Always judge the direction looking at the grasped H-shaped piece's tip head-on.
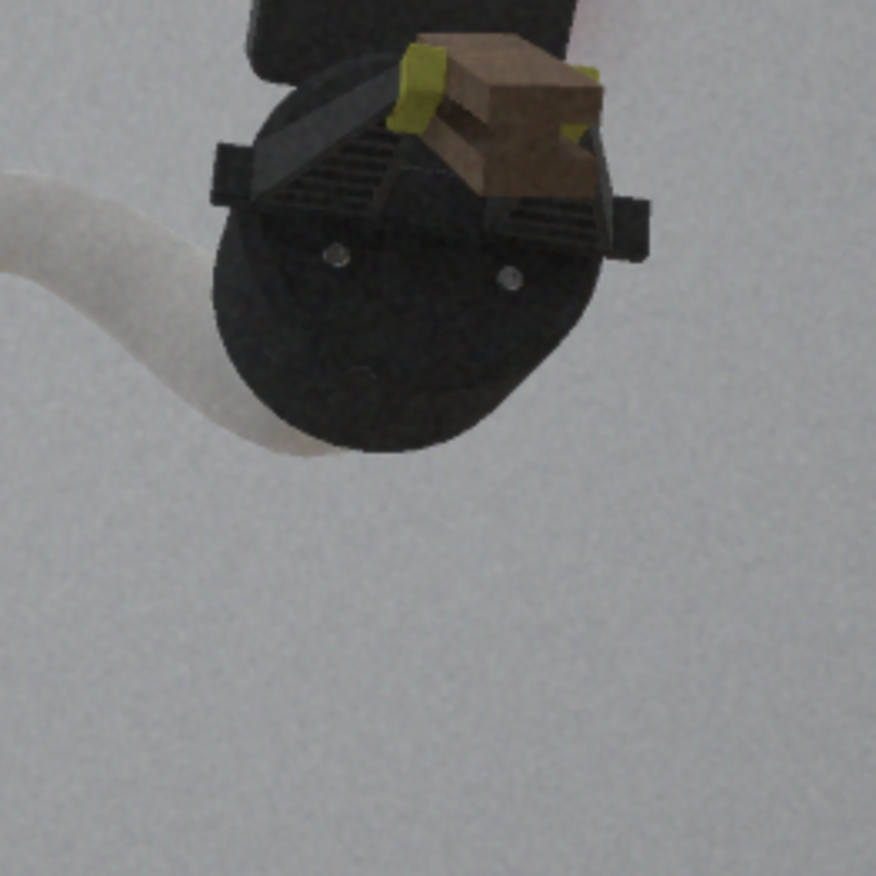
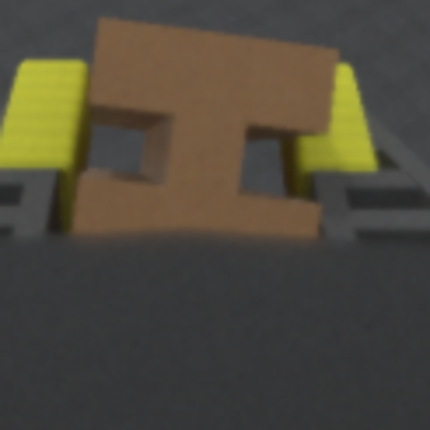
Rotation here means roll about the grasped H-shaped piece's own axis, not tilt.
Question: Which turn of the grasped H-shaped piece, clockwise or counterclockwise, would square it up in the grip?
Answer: clockwise
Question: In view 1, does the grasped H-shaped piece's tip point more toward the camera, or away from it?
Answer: toward
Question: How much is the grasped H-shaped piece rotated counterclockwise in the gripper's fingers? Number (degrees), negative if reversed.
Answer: 6
